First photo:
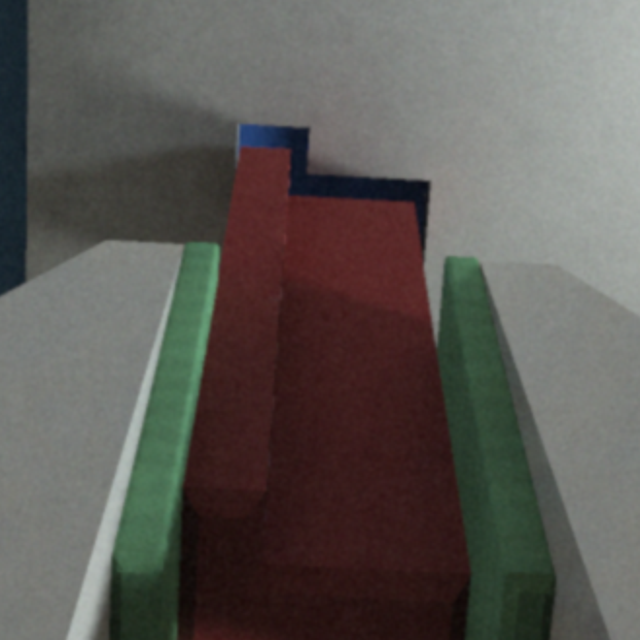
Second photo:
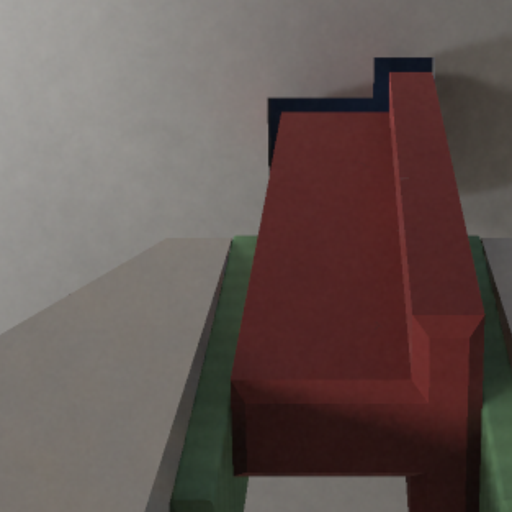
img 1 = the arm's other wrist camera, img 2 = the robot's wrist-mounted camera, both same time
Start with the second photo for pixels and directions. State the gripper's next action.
It's lined up and straight, so push it straight in.
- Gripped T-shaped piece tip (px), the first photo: [323, 228]
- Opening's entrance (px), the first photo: [330, 220]
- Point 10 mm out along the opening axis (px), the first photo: [330, 278]
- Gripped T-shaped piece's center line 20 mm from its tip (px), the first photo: [323, 361]
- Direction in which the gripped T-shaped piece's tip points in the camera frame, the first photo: [0.00, -0.24, 0.97]
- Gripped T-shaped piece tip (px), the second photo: [356, 140]
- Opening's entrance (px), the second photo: [351, 137]
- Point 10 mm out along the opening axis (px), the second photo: [350, 180]
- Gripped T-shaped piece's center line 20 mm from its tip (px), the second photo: [356, 236]
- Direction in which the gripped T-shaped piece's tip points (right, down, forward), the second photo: [0.00, -0.24, 0.97]
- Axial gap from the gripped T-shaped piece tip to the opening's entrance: 1.2 mm
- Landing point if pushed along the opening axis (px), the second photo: [356, 135]
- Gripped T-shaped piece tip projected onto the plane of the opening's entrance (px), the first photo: [323, 222]
